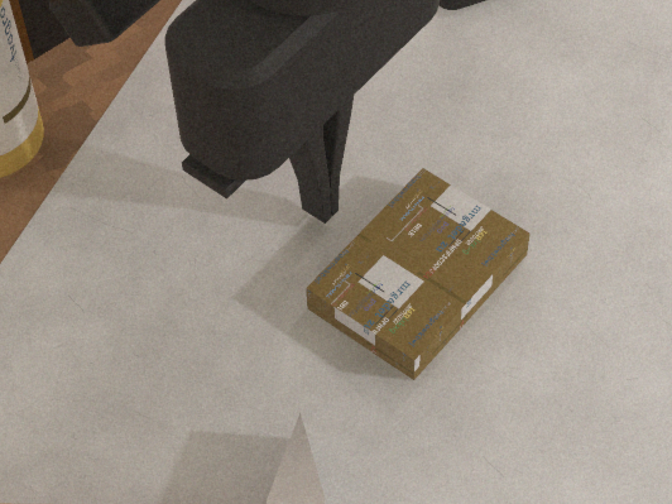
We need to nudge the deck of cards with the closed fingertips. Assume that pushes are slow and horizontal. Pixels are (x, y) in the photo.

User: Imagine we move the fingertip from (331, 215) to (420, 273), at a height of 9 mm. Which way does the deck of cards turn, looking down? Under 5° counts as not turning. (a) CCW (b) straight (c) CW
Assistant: b
